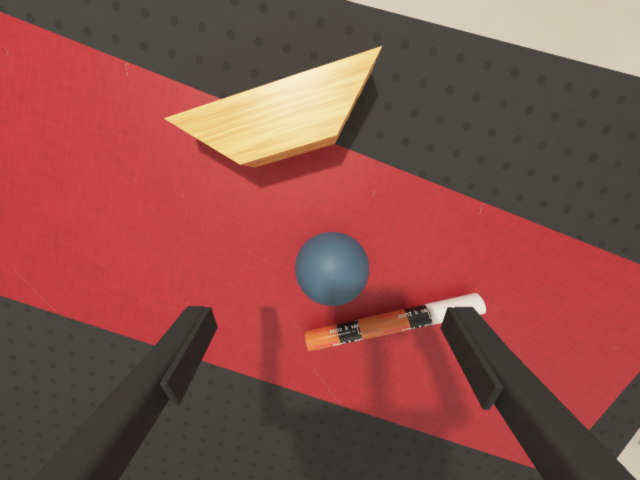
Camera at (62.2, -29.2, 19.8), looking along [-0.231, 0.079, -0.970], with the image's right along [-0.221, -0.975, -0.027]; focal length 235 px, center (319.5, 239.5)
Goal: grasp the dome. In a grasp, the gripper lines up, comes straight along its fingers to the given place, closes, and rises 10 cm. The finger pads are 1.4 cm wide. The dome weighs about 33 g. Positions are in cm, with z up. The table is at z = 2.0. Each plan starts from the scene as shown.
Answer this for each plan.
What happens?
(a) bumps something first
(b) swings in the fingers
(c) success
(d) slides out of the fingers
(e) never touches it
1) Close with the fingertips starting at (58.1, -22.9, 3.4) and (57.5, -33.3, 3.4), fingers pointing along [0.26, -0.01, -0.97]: d
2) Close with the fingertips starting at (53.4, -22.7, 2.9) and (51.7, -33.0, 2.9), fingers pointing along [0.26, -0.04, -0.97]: a
